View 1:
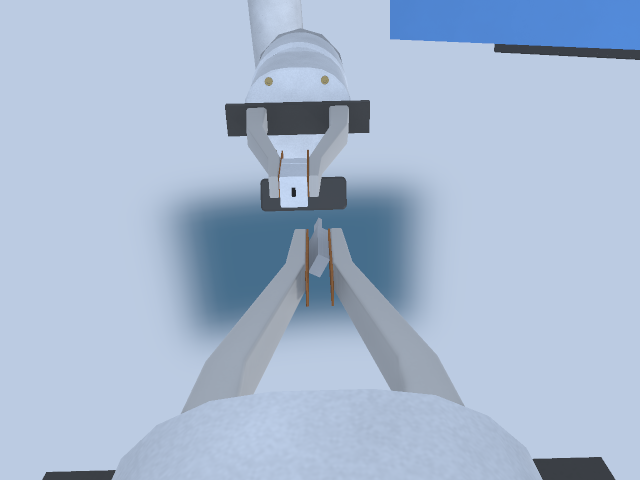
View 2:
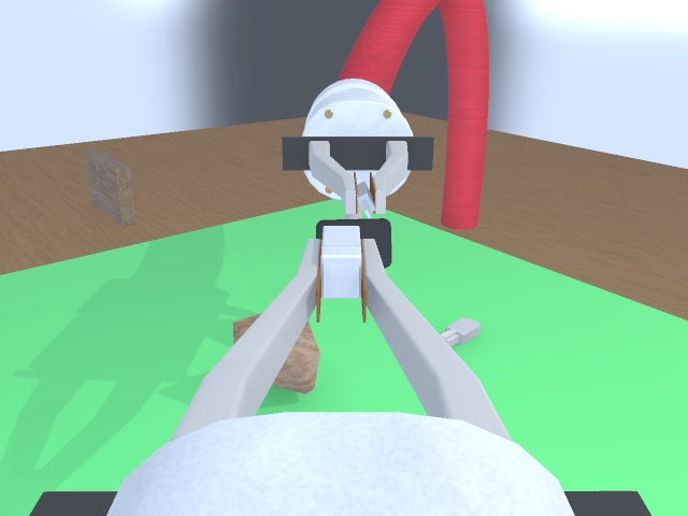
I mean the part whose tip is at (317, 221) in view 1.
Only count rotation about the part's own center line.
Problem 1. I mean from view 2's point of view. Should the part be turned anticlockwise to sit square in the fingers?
No

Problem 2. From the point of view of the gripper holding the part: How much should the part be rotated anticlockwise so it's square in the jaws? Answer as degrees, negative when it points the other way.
28

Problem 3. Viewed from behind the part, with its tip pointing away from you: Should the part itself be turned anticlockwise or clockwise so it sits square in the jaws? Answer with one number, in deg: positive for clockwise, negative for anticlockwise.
-28

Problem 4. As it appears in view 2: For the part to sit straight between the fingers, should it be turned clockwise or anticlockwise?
Clockwise
